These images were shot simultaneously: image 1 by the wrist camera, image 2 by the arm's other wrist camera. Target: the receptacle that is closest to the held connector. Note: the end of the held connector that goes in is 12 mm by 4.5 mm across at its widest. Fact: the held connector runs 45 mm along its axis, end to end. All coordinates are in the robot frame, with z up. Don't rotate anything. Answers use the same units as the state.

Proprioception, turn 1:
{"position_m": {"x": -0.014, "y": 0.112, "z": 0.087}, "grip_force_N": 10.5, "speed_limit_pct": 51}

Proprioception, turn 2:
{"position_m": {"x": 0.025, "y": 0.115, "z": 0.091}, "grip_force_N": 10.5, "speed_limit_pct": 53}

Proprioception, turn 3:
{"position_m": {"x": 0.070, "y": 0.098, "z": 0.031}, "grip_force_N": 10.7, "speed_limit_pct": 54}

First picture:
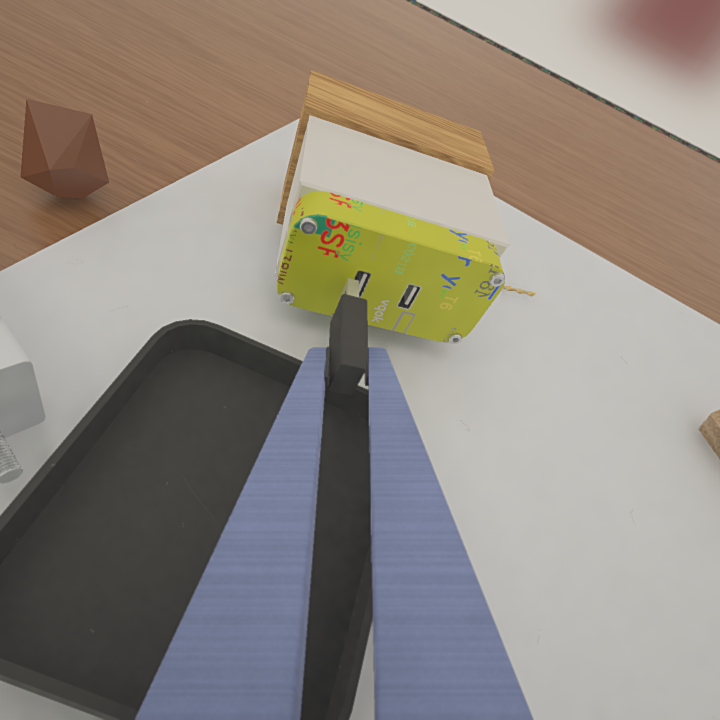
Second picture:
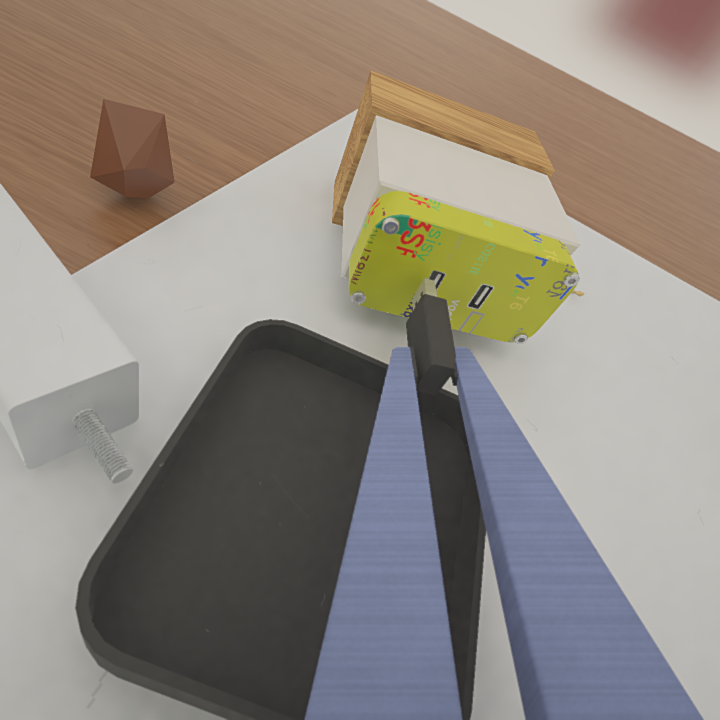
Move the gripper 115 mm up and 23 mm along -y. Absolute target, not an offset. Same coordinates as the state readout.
{"x": 0.070, "y": 0.075, "z": 0.146}
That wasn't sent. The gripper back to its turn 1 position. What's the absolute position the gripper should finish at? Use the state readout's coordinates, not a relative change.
{"x": -0.014, "y": 0.112, "z": 0.087}
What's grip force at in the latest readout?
10.7 N
